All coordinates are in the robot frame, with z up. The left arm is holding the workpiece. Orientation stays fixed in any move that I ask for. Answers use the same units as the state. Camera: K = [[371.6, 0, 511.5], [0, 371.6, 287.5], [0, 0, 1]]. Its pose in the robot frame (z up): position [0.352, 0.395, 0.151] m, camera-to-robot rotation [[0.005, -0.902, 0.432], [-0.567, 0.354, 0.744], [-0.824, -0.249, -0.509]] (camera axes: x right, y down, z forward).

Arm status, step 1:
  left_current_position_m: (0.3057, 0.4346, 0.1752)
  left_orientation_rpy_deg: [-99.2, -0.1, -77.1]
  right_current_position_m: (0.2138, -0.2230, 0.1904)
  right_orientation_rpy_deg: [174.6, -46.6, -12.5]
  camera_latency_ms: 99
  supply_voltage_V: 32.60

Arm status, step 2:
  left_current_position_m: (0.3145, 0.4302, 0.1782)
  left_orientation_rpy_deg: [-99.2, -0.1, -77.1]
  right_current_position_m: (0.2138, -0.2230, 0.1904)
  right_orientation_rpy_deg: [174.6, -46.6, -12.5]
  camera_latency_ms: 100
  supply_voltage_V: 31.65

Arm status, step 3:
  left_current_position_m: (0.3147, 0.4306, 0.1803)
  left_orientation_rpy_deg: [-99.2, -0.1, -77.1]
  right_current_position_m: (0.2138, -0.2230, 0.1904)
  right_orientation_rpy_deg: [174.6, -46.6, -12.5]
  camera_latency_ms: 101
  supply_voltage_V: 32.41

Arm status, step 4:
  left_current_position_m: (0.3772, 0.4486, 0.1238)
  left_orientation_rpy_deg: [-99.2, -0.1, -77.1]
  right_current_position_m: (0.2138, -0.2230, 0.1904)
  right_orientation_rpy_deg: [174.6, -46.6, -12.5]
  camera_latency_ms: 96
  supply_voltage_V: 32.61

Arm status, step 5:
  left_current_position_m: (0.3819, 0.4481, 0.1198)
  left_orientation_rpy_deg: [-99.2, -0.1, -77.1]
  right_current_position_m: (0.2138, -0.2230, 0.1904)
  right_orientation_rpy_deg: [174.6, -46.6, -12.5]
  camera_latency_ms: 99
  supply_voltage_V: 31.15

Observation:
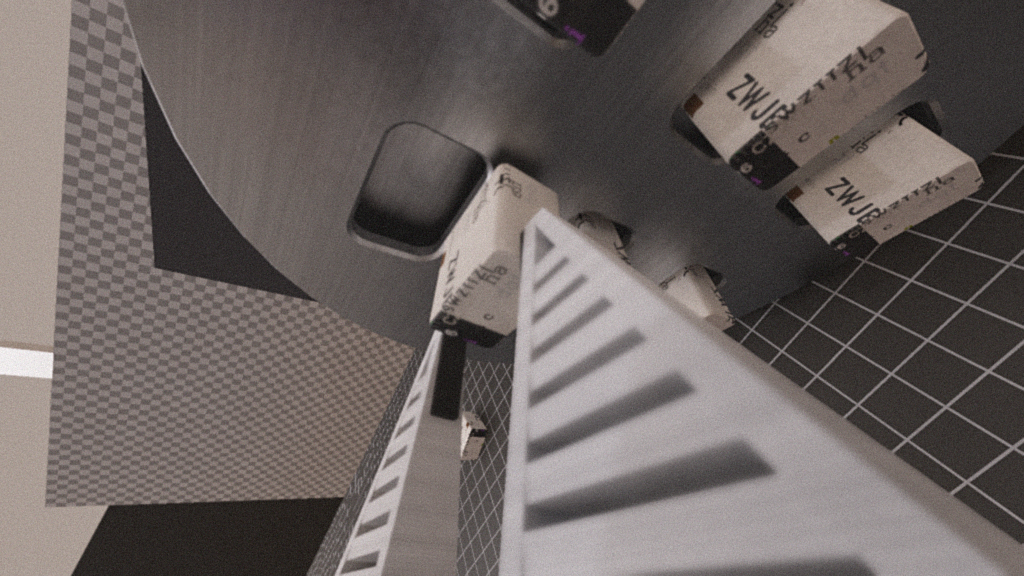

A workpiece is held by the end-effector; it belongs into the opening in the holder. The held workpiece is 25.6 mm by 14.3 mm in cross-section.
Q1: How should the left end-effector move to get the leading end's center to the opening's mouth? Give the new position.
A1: (0.3841, 0.4554, 0.1357)
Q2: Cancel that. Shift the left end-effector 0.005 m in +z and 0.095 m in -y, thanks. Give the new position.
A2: (0.3819, 0.3531, 0.1248)
